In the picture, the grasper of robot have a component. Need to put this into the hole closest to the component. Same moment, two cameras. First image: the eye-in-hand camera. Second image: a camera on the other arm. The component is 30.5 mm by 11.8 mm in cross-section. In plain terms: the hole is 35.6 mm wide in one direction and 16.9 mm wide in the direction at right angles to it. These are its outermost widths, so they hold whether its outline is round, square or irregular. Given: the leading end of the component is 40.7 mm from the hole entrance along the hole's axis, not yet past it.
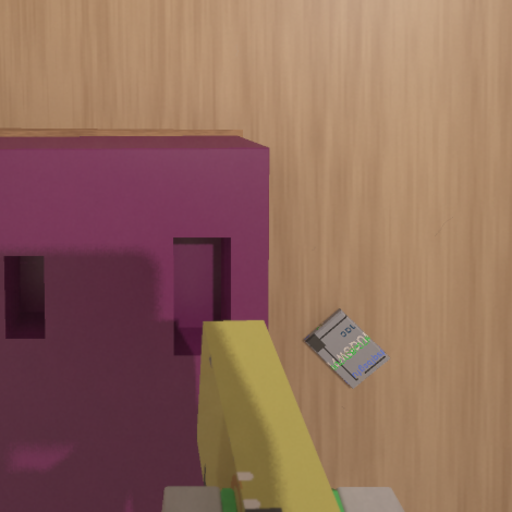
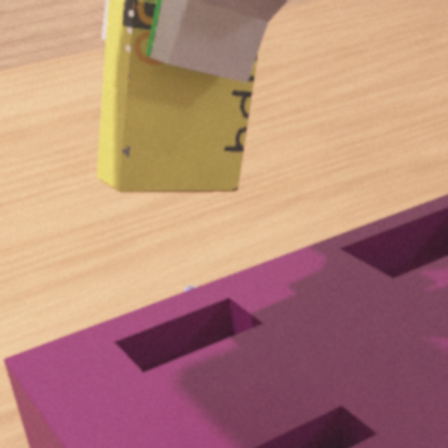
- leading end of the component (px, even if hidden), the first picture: (227, 379)
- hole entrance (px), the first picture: (202, 296)
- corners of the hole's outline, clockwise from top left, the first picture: (173, 237), (230, 237), (230, 355), (173, 355)
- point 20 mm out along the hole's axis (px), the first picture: (212, 331)
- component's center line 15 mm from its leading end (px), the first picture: (246, 453)
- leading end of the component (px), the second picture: (168, 186)
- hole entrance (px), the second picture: (189, 332)
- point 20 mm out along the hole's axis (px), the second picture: (181, 264)
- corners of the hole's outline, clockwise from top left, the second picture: (114, 341), (229, 297), (263, 323), (143, 372)
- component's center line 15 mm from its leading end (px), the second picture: (175, 118)
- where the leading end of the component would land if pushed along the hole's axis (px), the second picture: (185, 334)
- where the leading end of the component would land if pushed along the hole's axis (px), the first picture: (202, 293)
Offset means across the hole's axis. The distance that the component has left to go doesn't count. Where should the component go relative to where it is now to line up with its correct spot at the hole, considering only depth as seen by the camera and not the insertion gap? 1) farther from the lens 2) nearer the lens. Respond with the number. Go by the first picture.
1
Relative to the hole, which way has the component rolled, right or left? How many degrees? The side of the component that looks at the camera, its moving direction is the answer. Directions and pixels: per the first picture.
0°
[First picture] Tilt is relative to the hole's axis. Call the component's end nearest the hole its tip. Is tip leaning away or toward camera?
toward
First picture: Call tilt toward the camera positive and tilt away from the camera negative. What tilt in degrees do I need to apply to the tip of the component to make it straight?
-15°
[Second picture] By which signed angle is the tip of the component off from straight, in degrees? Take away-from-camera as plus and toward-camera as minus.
-9°
